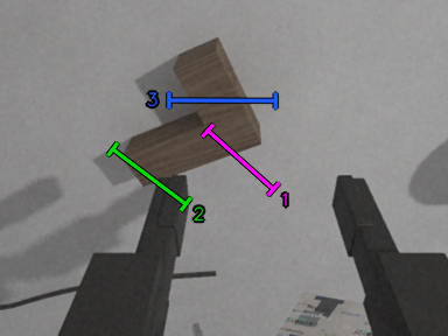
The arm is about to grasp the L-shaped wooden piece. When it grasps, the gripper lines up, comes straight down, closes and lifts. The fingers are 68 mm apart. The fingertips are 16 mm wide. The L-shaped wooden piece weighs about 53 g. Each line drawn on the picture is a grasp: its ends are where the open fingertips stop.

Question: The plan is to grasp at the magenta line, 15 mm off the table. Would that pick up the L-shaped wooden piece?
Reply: No
